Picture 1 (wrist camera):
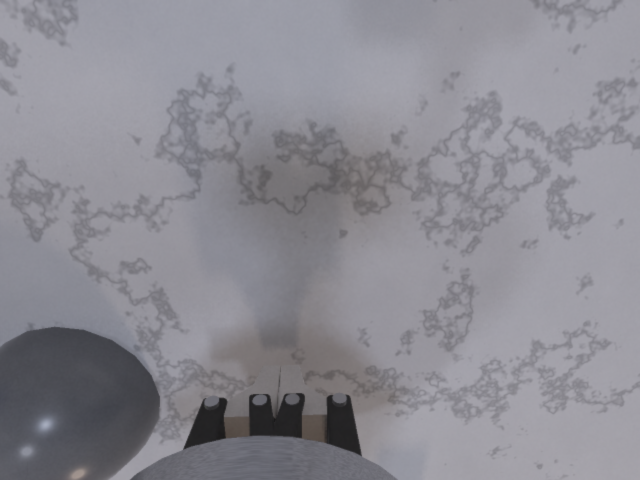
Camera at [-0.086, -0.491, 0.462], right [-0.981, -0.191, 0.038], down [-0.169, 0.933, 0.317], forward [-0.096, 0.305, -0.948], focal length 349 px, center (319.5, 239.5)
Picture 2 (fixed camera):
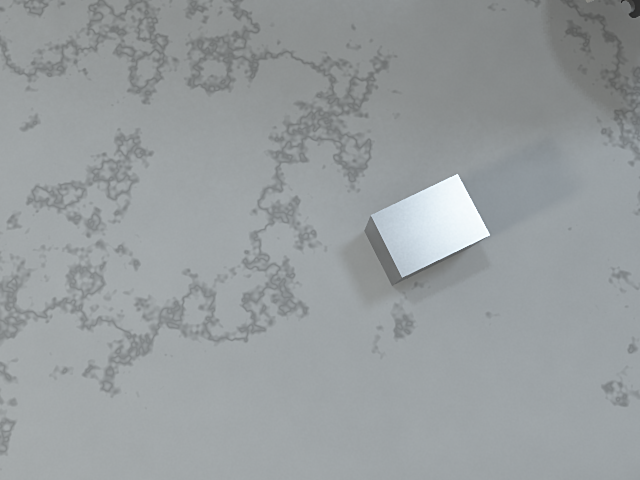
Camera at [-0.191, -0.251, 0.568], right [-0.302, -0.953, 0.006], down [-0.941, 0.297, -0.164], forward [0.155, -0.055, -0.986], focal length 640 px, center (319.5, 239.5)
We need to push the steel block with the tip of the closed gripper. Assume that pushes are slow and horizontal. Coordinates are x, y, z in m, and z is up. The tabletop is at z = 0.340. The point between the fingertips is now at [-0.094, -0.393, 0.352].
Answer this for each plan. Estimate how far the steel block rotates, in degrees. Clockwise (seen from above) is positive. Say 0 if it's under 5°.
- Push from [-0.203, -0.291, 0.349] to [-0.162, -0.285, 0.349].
32
